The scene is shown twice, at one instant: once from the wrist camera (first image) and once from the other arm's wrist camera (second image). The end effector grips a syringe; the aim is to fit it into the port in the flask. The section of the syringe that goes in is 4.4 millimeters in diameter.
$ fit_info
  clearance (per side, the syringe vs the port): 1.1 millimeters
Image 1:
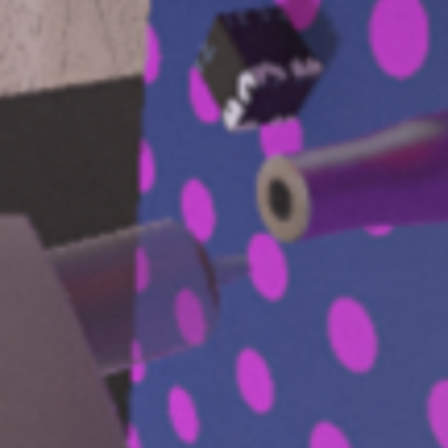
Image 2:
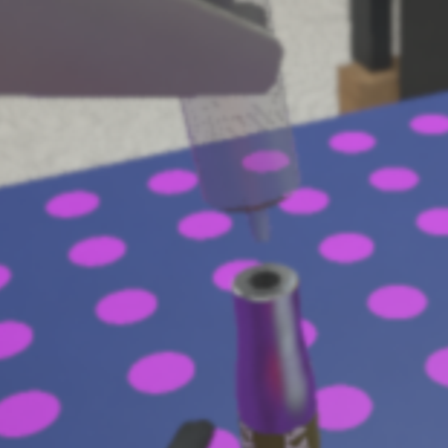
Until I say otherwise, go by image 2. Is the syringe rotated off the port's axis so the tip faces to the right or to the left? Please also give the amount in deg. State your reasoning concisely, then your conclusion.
Tip at [262, 237]
20 mm back along its center line: [243, 148]
If it were straight, that would be at [252, 145]
The difference has a component of 9.5 px to the left
At about 5.37 px/mm, that's 9.5 / 5.37 = 1.8 mm
Its rear end leans asin(1.8 / 20) = 5° that way, so its tip points to the right
Final answer: 5° right
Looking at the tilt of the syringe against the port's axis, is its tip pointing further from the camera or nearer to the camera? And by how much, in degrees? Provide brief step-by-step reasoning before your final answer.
If it were straight, the syringe would be seen about 60° from end-on
It's seen about 59° from end-on
Its rear end leans 60 - 59 = 1° nearer to the camera, so its tip points further from the camera
Final answer: 1° further
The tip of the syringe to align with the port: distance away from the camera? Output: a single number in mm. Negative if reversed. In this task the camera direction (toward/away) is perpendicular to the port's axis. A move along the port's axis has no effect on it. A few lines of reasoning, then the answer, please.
Image 2: tip at [262, 237], port at [264, 279]
Image 1: tip at [245, 264], port at [279, 199]
Let g be the gap along the axis, d the offset away from image 2's camera, and s the offset to the right in image 2
s ≈ 0.3 mm
In image 2 it looks 8.5 mm out along the axis: 0.84 g + 0.54 d = 8.5
In image 1 it looks 8.4 mm across the axis (down is positive): 0.67 d - 0.74 s = 8.4
Solving: g = 1.8 mm, d = 12.9 mm
Final answer: -12.9
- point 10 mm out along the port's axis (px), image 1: [219, 212]
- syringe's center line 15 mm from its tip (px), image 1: [161, 288]
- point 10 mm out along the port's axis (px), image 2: [260, 234]
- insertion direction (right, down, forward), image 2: [0.00, 0.83, 0.56]
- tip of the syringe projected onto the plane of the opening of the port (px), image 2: [262, 245]
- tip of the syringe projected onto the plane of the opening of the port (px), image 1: [255, 261]
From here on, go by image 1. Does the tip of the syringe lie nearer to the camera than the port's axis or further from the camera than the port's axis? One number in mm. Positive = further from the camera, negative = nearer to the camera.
10.1
